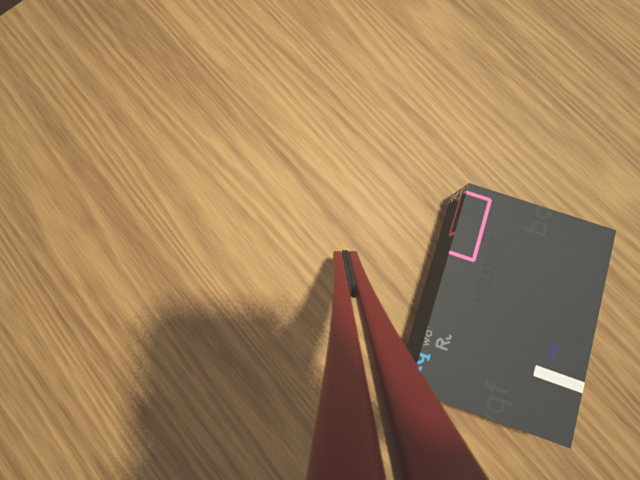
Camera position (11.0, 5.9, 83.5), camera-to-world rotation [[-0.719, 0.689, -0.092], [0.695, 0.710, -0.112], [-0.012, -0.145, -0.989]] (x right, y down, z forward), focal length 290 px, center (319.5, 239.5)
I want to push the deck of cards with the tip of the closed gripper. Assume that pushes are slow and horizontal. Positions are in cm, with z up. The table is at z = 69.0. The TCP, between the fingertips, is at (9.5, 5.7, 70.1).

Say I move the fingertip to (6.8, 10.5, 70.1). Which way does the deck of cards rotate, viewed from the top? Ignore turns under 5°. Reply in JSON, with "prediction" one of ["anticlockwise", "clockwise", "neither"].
{"prediction": "neither"}
